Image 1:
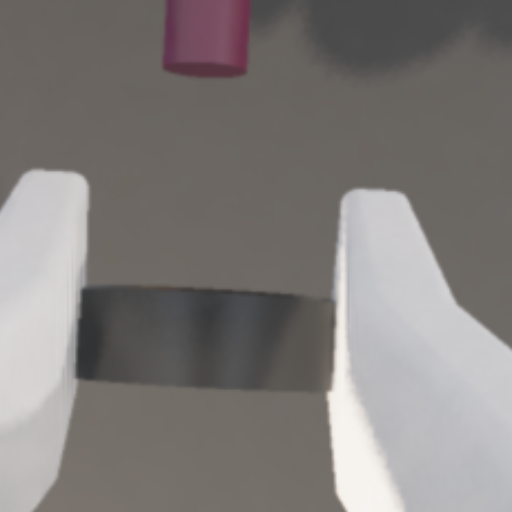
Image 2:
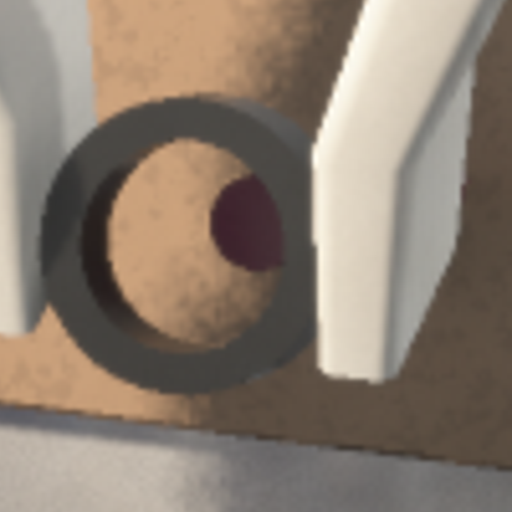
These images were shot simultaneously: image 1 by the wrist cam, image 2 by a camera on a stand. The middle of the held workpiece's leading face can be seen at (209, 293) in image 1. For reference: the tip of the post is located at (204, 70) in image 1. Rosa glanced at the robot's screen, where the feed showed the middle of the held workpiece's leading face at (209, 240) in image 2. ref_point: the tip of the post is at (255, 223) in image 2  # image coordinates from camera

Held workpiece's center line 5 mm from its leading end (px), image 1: (205, 356)
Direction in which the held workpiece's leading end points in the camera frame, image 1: [0.05, -0.99, 0.16]
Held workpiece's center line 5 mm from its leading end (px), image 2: (190, 244)
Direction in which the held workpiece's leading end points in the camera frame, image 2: [0.35, -0.15, 0.92]
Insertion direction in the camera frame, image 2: [0.34, -0.15, 0.93]
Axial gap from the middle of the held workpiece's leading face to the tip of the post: 0.0182 m
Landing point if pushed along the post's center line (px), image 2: (274, 225)
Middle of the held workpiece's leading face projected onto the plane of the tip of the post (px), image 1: (221, 71)

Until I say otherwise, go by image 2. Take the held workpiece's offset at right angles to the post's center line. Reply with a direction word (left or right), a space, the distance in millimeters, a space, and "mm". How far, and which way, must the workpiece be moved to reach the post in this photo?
left 1.3 mm

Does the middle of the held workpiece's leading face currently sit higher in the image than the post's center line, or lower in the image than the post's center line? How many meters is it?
0.0001 m lower

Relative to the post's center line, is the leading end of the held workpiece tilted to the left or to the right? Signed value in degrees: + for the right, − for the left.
0
